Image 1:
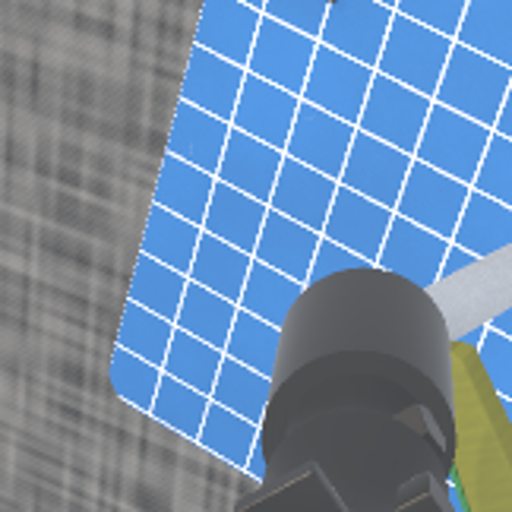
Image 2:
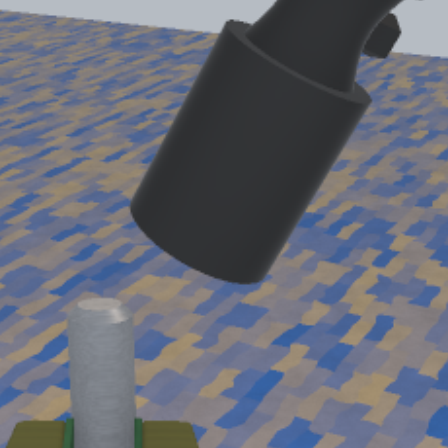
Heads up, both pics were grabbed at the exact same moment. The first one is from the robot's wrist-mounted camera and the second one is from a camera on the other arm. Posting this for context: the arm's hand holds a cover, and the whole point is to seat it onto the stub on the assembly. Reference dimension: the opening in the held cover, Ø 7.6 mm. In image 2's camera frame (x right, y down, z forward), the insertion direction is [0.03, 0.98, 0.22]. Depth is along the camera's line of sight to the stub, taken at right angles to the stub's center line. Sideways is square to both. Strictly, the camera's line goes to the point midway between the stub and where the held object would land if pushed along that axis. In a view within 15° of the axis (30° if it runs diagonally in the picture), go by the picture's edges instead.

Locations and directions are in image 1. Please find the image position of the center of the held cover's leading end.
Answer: (364, 347)
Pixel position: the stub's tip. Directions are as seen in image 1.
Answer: (320, 381)
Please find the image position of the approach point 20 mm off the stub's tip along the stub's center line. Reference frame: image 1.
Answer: (211, 442)
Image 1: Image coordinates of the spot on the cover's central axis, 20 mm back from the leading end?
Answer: (359, 427)
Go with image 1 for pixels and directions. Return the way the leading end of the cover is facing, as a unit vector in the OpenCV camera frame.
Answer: [0.03, -0.31, 0.95]
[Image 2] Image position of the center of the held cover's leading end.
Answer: (197, 239)
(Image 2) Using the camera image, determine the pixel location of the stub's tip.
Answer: (99, 303)
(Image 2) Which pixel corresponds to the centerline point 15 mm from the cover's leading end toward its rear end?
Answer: (261, 126)
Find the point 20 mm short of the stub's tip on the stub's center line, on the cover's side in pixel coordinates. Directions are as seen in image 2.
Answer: (92, 123)
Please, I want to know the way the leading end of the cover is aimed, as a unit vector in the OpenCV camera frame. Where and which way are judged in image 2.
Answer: [-0.44, 0.82, 0.37]
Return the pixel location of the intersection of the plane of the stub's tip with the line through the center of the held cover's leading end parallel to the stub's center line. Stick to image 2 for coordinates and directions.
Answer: (198, 290)
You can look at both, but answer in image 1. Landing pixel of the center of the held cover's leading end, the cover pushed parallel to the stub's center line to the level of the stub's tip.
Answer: (394, 331)
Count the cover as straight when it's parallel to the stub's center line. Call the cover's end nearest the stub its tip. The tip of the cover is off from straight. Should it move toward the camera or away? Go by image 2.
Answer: toward
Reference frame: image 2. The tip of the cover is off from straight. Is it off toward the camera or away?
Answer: away
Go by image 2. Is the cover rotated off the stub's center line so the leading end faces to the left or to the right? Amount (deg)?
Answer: 28 deg left
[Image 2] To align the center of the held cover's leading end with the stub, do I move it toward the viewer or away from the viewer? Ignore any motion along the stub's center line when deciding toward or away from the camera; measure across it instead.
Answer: toward
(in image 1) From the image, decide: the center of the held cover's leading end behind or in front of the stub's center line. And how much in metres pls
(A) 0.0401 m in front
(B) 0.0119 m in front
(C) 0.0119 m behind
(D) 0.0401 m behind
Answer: B
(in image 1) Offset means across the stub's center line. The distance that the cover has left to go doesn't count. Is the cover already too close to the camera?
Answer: Yes
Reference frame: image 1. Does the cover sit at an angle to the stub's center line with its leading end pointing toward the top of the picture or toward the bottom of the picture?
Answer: up
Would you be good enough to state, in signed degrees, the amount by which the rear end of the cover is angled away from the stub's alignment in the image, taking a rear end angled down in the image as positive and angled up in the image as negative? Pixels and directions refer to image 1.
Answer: +18°
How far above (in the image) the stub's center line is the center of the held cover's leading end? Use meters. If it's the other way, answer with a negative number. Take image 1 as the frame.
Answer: 0.0008
